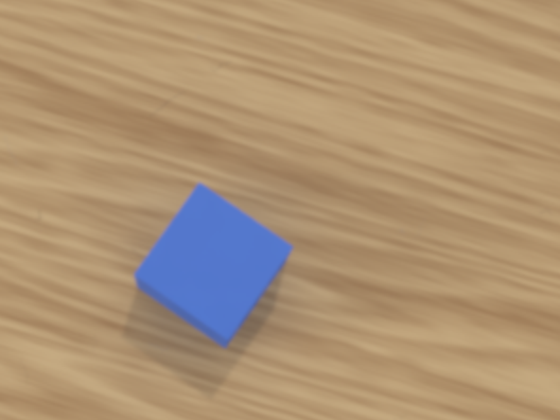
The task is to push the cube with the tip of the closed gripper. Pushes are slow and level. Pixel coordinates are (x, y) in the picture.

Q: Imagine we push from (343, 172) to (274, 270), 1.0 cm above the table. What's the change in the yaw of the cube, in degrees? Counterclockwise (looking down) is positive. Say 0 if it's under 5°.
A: -29
